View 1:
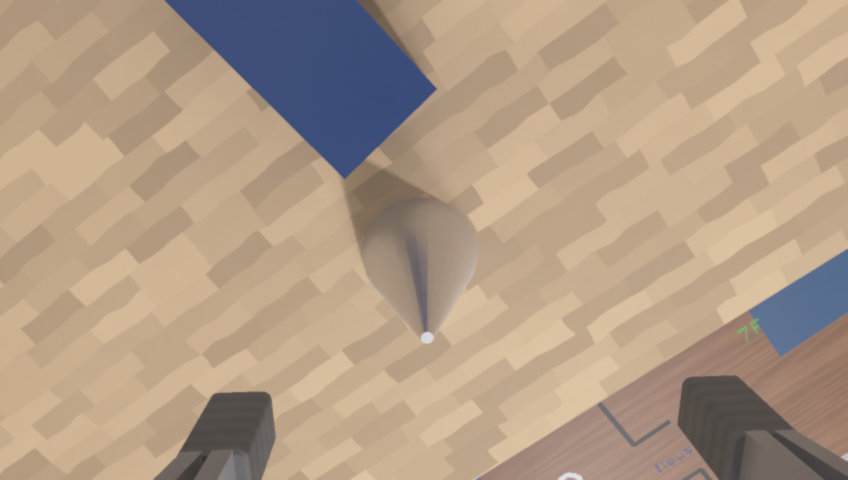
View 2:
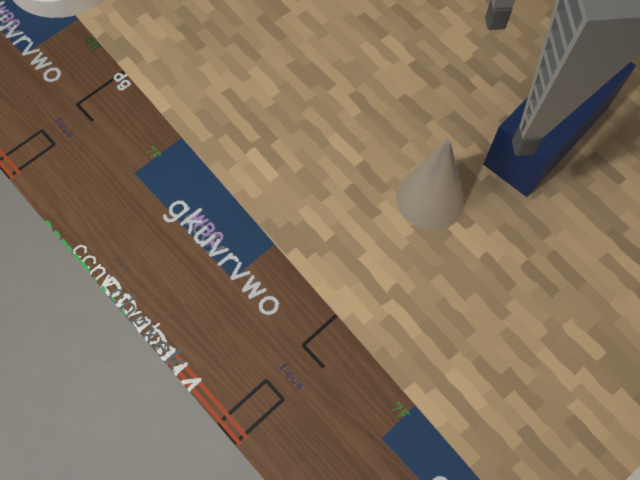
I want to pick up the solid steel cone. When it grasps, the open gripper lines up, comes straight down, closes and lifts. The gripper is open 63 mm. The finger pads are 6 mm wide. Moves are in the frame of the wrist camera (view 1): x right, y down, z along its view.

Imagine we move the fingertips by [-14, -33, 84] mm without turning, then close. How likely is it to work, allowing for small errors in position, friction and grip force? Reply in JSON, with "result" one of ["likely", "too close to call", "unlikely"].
{"result": "unlikely"}

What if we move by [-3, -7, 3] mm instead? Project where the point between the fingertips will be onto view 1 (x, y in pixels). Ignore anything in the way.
[457, 357]

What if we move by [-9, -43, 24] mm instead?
[420, 153]
